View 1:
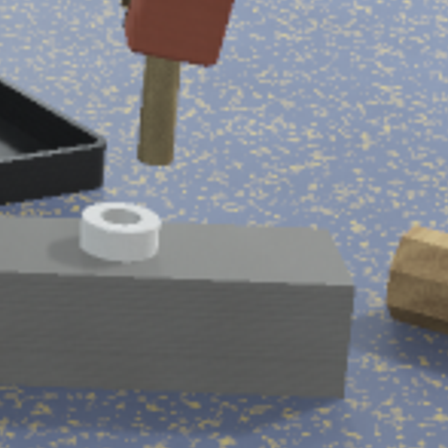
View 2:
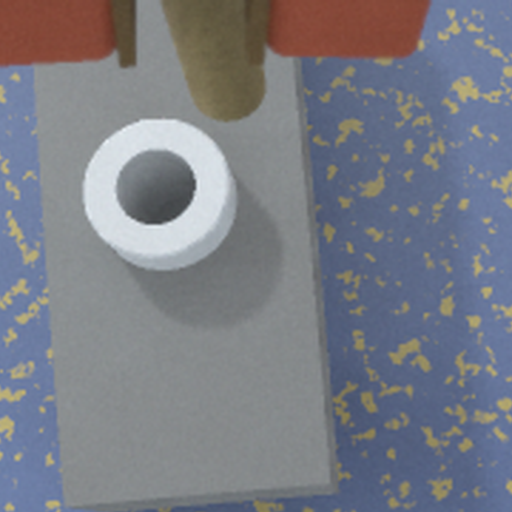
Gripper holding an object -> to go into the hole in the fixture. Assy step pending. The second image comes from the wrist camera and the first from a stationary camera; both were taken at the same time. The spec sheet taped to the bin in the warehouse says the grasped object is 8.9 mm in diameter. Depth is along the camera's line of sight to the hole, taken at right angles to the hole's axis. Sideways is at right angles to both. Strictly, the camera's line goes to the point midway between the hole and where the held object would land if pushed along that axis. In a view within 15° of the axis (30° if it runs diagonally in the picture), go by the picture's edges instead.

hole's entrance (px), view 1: (120, 216)
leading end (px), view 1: (154, 159)
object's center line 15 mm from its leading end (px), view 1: (159, 102)
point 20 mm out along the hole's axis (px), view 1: (126, 141)
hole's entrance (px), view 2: (155, 186)
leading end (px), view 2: (227, 87)
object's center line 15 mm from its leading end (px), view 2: (217, 41)
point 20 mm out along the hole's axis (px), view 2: (126, 143)
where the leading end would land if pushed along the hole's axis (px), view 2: (246, 137)
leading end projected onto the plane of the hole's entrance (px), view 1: (148, 236)
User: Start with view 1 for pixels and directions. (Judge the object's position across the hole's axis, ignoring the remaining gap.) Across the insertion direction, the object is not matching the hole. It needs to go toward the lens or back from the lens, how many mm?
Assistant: Back from the lens, 11.6 mm.
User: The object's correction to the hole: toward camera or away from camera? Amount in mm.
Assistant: Away from camera, 11.6 mm.
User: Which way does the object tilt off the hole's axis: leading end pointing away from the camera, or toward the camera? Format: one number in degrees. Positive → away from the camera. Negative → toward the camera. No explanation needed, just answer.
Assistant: 3
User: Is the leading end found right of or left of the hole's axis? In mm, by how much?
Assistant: 7.3 mm right
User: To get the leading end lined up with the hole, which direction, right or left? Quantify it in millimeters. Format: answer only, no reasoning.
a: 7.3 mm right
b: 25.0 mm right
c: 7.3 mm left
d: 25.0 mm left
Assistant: c
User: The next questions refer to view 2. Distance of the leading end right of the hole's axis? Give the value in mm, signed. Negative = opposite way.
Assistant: 13.7
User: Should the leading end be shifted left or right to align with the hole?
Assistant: left
